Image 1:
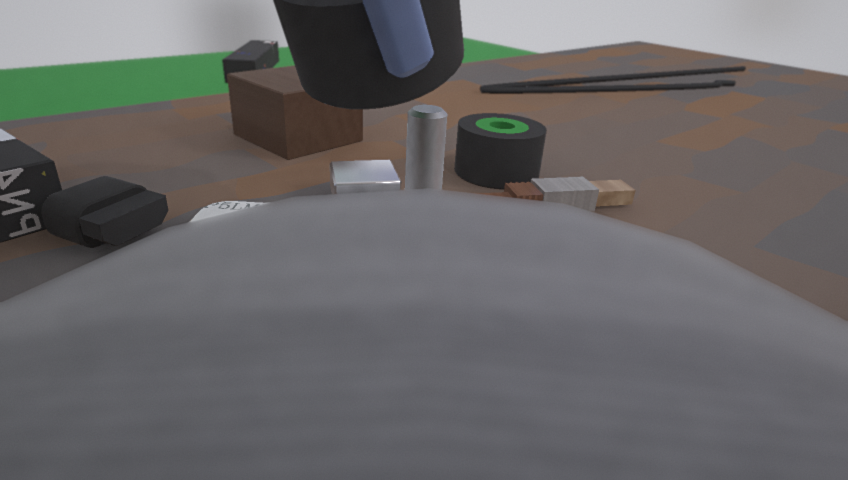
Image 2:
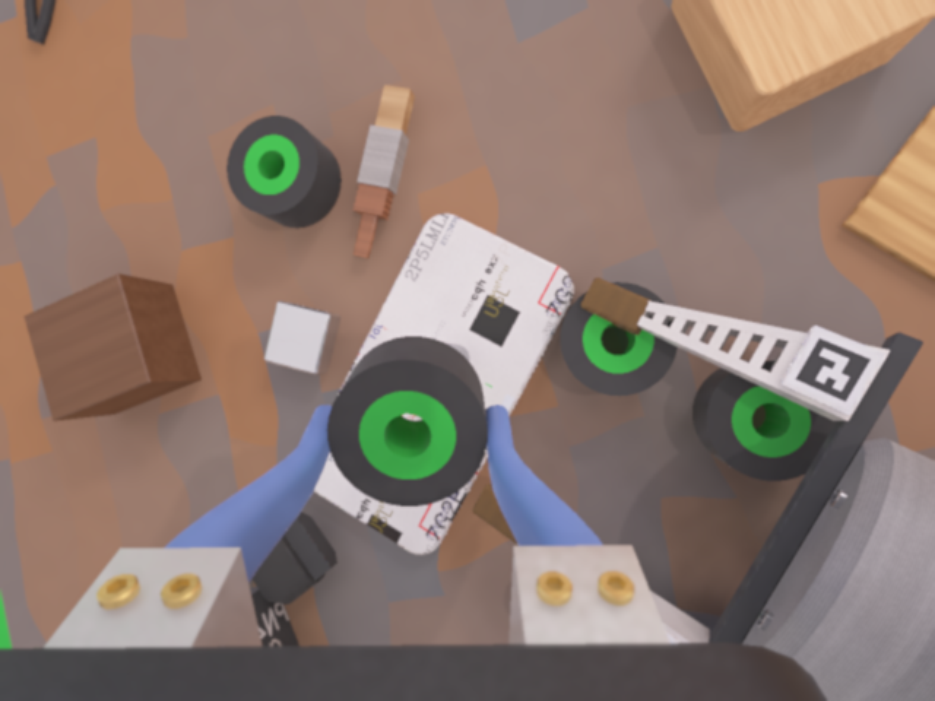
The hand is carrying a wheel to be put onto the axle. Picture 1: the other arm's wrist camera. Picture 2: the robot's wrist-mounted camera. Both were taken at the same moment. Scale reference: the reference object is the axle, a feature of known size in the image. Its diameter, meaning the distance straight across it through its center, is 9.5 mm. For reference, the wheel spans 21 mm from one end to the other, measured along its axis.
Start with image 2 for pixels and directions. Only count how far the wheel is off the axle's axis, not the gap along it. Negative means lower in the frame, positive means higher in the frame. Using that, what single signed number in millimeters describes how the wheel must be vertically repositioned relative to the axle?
+12.0 mm
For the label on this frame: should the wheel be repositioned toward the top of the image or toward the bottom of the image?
Top
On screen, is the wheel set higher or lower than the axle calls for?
lower
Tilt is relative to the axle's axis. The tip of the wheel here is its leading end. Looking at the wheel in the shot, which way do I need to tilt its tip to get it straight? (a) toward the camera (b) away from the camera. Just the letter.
a
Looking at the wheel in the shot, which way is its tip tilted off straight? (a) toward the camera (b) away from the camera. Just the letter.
b
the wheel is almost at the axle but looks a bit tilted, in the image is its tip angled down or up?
its tip is angled up.
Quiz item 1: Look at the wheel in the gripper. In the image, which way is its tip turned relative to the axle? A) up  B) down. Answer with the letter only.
A
